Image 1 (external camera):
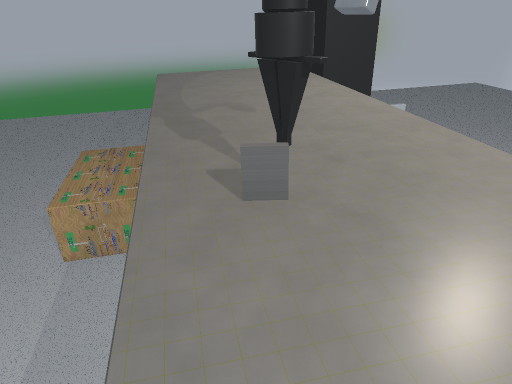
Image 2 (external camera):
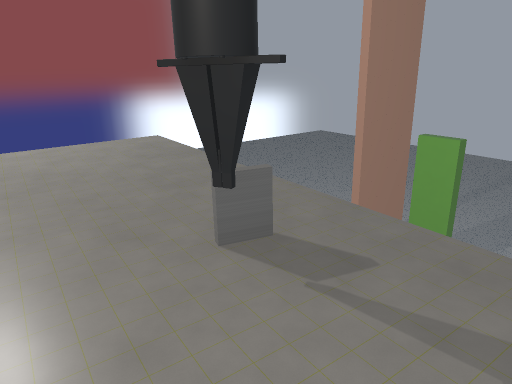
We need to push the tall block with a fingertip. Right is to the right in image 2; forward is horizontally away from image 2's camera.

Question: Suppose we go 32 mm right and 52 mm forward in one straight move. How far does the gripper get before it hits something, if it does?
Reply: About 10 mm
